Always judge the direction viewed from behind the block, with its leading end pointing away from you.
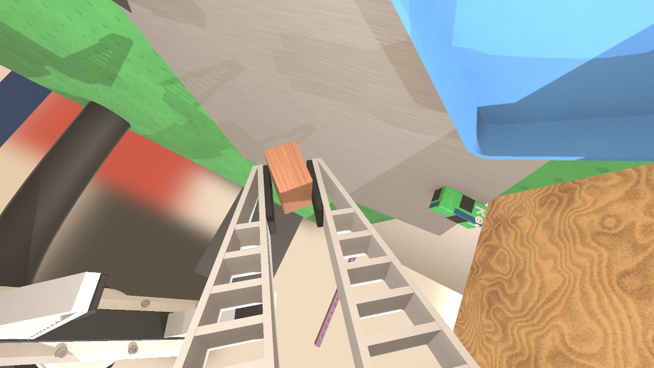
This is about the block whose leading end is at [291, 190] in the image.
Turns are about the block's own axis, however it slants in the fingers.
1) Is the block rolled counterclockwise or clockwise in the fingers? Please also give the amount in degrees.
counterclockwise, 13°
